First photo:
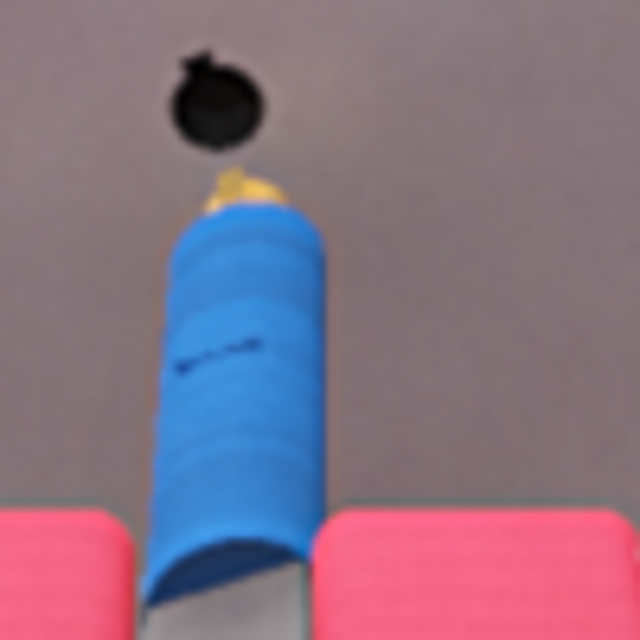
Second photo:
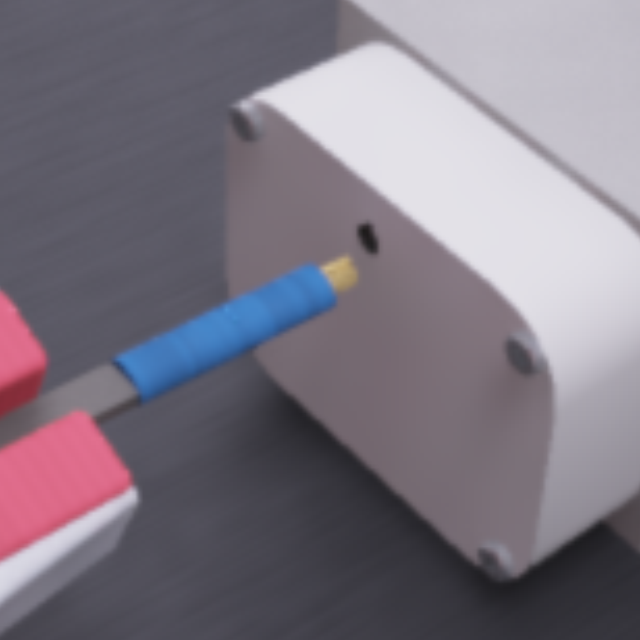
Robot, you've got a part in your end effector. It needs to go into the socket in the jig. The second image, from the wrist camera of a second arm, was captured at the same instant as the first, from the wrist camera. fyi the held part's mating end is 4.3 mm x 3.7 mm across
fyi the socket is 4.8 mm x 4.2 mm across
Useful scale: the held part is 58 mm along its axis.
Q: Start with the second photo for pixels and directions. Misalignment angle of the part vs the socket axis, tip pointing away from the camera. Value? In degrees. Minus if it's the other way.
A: -0.8
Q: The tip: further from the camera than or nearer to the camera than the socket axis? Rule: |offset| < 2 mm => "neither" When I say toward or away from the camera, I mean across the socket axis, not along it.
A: Further
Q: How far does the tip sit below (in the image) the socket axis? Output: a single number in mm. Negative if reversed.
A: 2.5
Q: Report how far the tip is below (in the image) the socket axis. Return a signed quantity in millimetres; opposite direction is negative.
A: 2.5
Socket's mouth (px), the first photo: (217,108)
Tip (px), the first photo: (249,217)
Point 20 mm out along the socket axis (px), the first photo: (218,308)
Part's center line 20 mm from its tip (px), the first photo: (241,436)
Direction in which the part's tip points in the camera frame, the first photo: [0.02, -0.26, 0.97]
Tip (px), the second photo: (348,271)
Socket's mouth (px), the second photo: (368,239)
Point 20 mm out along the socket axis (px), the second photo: (239,306)
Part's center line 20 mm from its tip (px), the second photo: (217,337)
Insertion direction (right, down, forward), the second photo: [0.70, -0.42, 0.58]
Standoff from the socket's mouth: 2.8 mm
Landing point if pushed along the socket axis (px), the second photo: (365,262)
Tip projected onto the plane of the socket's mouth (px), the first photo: (248,191)
